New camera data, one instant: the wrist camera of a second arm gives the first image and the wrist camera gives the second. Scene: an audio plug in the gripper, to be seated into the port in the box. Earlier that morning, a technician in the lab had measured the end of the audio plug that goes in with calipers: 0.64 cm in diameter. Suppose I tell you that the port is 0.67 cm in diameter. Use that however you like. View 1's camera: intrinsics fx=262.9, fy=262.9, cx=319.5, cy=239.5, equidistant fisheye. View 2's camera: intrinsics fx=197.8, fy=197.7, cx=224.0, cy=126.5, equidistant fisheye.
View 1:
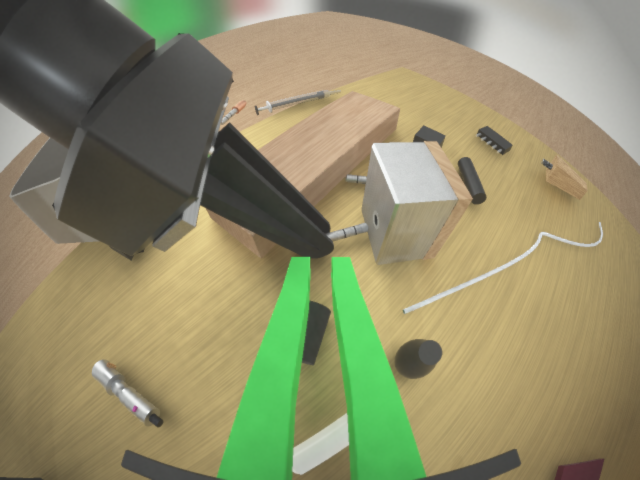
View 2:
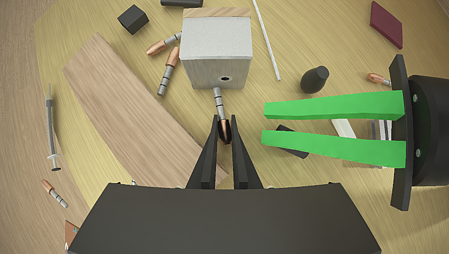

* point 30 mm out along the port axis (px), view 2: (225, 115)
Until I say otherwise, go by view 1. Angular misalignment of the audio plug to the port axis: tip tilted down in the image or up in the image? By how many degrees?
up, 9 deg
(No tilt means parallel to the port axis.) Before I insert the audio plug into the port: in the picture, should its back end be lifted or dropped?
Lifted
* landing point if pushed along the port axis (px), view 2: (216, 86)
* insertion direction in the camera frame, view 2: [0.00, -0.99, 0.15]
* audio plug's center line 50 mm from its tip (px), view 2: (227, 144)
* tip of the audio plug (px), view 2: (216, 87)
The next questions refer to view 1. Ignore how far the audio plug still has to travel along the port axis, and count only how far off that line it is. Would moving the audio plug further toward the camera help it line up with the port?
Yes
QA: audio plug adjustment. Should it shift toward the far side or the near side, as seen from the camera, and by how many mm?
Near side, 18.8 mm
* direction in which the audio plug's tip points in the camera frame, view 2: [-0.19, -0.97, 0.14]
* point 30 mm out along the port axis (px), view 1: (326, 225)
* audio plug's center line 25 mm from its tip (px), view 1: (332, 236)
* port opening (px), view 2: (225, 78)
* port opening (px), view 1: (375, 220)
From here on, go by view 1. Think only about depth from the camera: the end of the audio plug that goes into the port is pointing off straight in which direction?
Away from the camera
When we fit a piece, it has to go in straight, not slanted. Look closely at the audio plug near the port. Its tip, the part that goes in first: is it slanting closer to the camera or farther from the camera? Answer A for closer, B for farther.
B
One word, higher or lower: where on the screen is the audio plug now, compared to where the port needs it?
lower
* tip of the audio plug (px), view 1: (367, 226)
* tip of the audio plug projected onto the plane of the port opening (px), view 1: (368, 226)
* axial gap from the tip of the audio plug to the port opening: 1.2 mm
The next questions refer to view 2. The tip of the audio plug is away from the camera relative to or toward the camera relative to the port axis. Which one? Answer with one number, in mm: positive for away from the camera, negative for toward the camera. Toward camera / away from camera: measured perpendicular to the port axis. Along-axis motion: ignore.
17.7
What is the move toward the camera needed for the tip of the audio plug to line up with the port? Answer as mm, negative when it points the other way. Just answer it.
17.7
